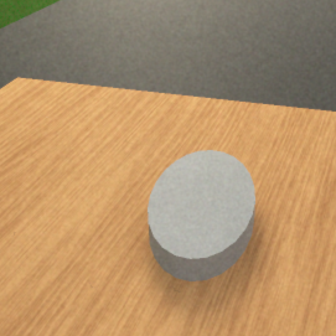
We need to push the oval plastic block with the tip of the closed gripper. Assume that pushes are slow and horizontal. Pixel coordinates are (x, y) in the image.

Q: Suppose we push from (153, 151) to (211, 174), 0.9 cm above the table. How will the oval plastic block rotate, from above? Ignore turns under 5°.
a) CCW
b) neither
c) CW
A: c
